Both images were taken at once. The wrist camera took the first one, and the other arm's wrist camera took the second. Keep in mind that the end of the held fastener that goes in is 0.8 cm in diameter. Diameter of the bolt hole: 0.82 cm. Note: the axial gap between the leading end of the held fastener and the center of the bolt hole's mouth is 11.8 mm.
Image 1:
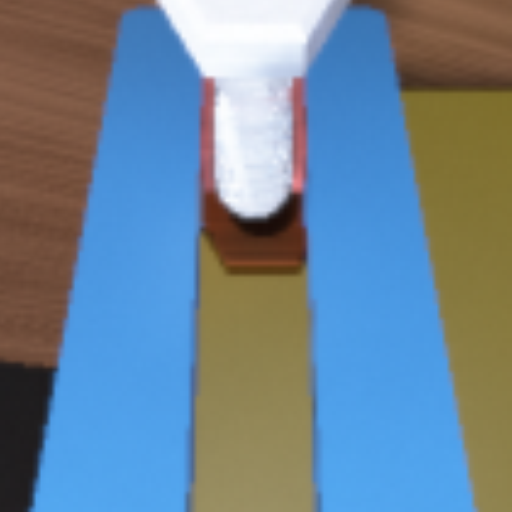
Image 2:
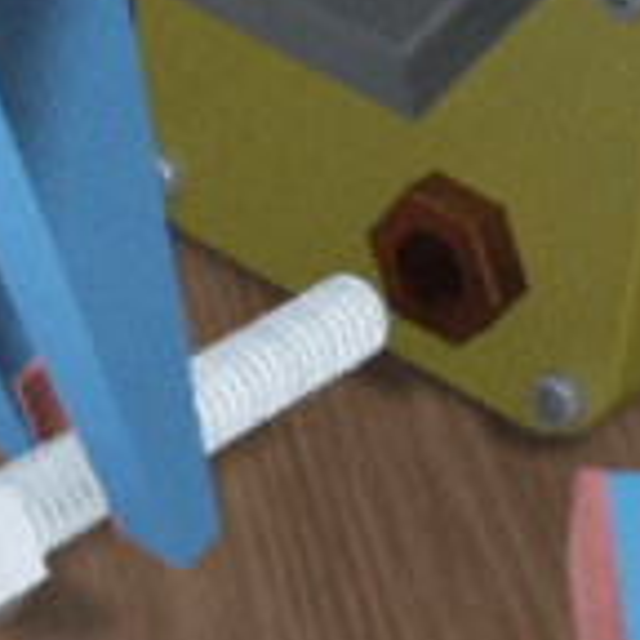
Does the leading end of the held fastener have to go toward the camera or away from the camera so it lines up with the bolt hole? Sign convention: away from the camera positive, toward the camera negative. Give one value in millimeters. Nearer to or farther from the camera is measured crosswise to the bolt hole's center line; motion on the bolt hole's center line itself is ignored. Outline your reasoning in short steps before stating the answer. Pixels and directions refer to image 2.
Image 2: tip at (355, 313), bolt hole at (428, 270)
Image 1: tip at (253, 180), bolt hole at (262, 201)
Let g be the gap along the axis, d the offset away from image 2's camera, and s the offset downward in image 2
s ≈ 0.0 mm
In image 2 it looks 7.6 mm out along the axis: 0.74 g + 0.68 d = 7.6
In image 1 it looks -1.0 mm across the axis (right is positive): 0.64 d - 0.77 s = -1.0
Solving: g = 11.7 mm, d = -1.6 mm
Answer: 1.6
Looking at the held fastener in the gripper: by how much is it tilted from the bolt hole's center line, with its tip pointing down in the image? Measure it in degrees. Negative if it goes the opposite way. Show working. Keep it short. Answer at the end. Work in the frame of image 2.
Tip at (355, 313)
30 mm back along its center line: (126, 449)
If it were straight, that would be at (126, 449)
The difference has a component of 0.0 px up in the image
At about 11.8 px/mm, that's 0.0 / 11.8 = 0.0 mm
Its rear end leans asin(0.0 / 30) = 0° that way
Answer: 0
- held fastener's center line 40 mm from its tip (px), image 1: (254, 33)
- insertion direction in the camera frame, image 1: [0.00, 0.41, 0.91]
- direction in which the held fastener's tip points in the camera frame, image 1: [0.00, 0.41, 0.91]
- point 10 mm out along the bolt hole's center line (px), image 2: (359, 311)
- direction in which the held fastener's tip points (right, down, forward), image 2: [0.68, -0.40, 0.61]
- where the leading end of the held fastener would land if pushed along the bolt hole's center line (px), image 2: (438, 264)
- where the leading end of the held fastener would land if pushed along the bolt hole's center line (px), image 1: (253, 211)
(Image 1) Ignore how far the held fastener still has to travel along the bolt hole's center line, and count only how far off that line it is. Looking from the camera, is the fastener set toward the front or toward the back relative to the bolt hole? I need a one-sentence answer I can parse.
It is set toward the front.
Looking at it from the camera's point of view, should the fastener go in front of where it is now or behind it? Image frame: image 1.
behind
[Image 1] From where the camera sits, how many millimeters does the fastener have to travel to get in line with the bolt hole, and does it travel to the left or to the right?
1.0 mm, to the right
